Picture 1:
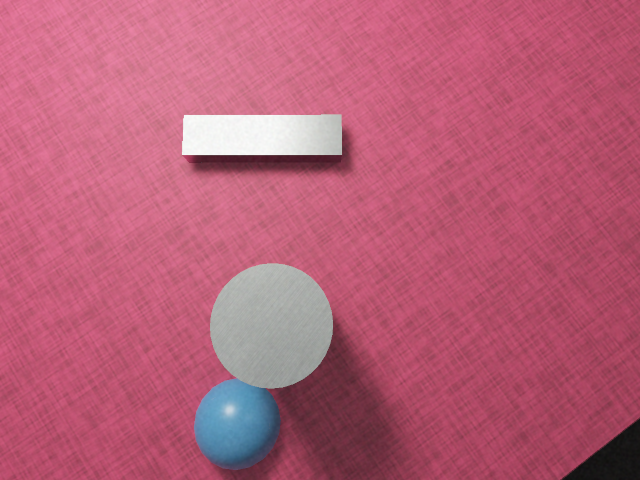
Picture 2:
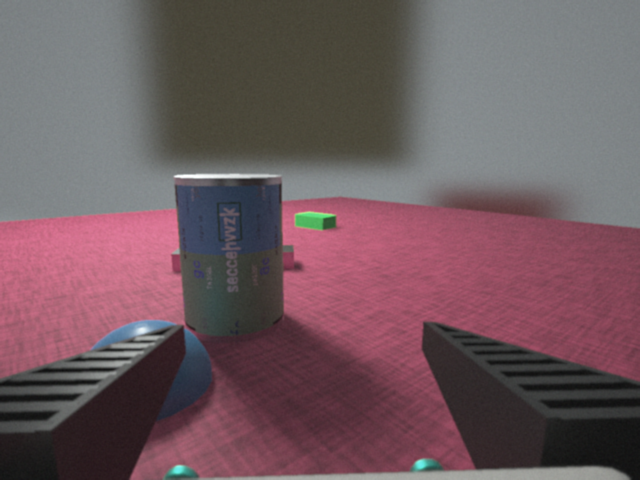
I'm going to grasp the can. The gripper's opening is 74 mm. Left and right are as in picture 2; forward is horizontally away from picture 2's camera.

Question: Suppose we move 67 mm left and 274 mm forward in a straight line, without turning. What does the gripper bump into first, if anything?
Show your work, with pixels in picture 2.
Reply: Path of the gripper's tip: [305, 337] to [251, 215]
Height above the table: 66 mm to 66 mm
After 132 mm, a finger hits the can at [206, 239].
Answer: The can
